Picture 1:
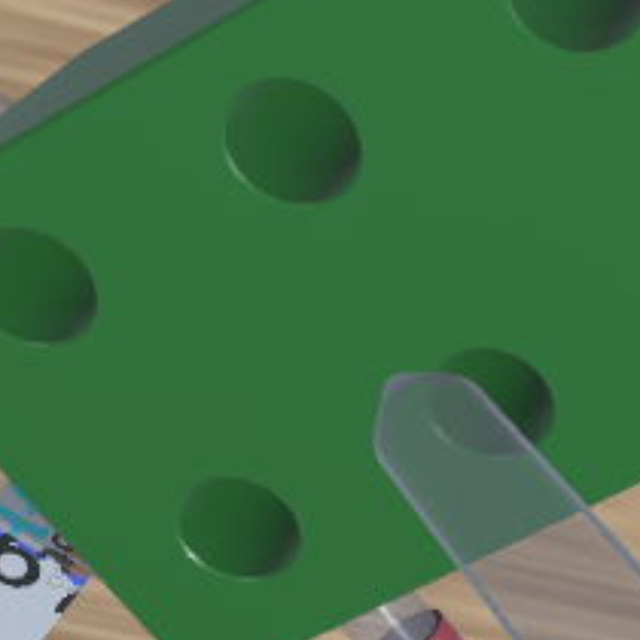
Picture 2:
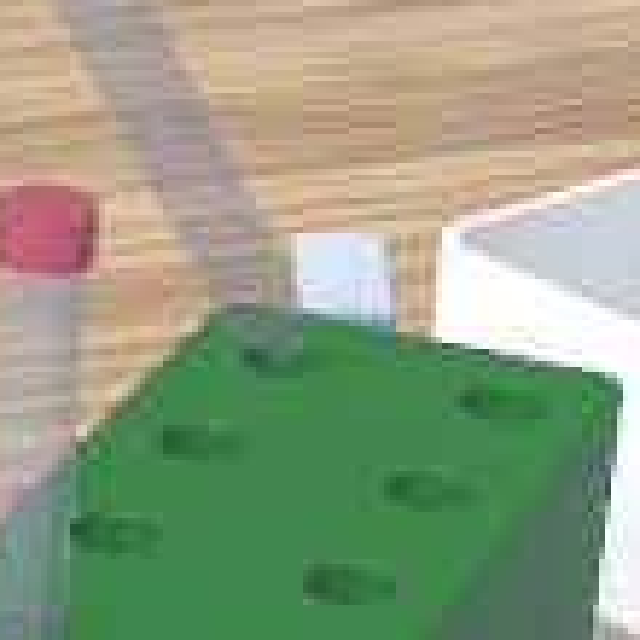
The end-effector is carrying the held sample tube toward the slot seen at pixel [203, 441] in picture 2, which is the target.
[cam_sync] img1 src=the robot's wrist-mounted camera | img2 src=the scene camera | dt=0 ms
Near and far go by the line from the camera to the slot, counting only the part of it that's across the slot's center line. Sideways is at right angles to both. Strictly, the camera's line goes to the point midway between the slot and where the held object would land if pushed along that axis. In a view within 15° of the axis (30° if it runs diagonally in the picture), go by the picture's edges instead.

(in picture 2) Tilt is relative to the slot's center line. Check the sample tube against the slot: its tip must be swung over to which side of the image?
Left
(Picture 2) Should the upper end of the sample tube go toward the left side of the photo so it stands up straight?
No
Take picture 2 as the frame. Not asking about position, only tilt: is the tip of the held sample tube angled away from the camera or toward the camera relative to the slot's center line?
Away
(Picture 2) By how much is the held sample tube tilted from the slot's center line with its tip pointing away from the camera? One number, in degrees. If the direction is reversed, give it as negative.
26
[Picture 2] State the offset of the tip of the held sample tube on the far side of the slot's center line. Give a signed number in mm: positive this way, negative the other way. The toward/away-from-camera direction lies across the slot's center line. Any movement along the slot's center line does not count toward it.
-6.0
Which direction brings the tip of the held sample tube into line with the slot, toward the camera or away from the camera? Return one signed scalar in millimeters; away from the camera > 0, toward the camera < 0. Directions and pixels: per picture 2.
6.0
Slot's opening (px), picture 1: [489, 404]
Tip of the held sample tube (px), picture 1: [398, 387]
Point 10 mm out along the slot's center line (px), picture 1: [464, 457]
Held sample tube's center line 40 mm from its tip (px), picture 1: [573, 597]
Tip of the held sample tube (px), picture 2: [286, 353]
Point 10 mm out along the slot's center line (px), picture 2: [209, 373]
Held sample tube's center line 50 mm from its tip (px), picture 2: [150, 95]
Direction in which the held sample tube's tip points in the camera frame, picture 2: [0.43, 0.59, 0.69]
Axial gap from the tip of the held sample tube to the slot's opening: 16.1 mm
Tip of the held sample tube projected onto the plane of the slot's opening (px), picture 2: [276, 465]
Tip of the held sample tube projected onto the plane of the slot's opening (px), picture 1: [444, 306]
